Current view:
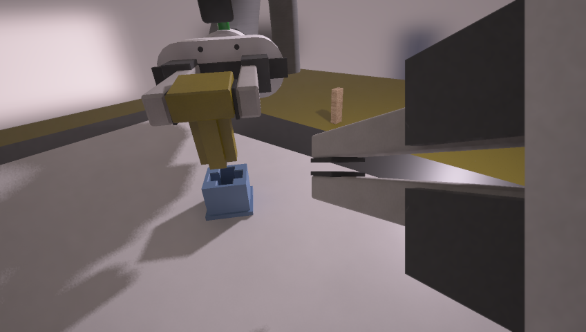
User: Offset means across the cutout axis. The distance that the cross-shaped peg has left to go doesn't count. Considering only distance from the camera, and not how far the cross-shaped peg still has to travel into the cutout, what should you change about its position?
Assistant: Move it farther from the camera
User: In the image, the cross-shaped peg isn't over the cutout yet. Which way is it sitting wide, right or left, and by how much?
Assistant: Left, 1.8 mm
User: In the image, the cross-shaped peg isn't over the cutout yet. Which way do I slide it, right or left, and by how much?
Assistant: Right, 1.8 mm
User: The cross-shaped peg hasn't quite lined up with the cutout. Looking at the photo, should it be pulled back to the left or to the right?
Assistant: It should be pulled back to the right.
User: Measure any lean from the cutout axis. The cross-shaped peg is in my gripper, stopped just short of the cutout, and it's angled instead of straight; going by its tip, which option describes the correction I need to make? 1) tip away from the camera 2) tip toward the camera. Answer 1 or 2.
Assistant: 2
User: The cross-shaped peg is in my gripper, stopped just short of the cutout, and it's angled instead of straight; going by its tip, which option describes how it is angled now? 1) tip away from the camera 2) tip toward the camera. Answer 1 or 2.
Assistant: 1
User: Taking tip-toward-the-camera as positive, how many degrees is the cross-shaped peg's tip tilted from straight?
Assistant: -7 degrees
